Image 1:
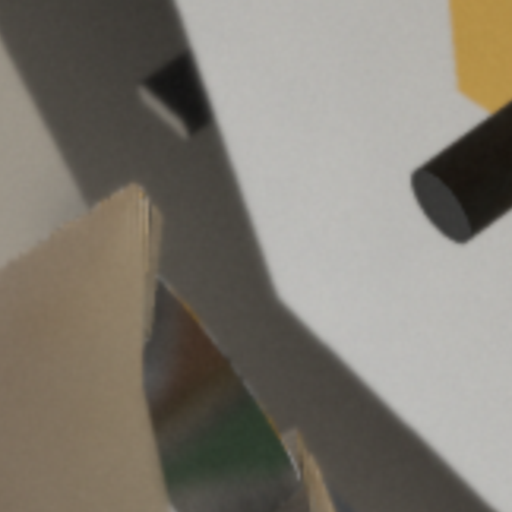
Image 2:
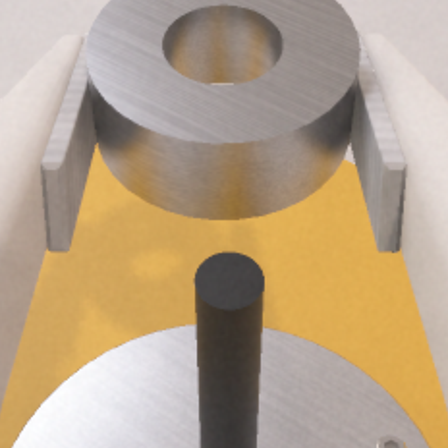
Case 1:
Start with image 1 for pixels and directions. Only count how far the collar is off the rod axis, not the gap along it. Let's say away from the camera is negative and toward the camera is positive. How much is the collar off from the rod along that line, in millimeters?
-1.2 mm
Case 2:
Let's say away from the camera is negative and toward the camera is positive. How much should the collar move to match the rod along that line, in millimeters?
+1.2 mm
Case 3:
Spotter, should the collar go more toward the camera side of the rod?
Yes
